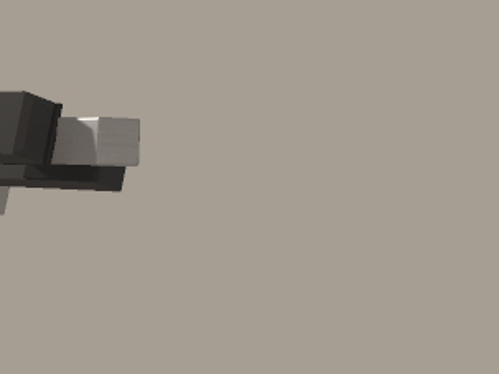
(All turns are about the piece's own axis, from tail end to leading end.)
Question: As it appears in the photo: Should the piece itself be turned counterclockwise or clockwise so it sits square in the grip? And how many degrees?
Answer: 13 deg clockwise
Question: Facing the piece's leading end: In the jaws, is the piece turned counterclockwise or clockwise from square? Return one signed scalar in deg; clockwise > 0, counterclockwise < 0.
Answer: -13
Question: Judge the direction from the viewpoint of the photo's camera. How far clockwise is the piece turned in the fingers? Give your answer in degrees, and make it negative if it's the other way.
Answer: -13
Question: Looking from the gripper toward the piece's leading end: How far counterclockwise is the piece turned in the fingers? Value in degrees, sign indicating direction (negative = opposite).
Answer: -13
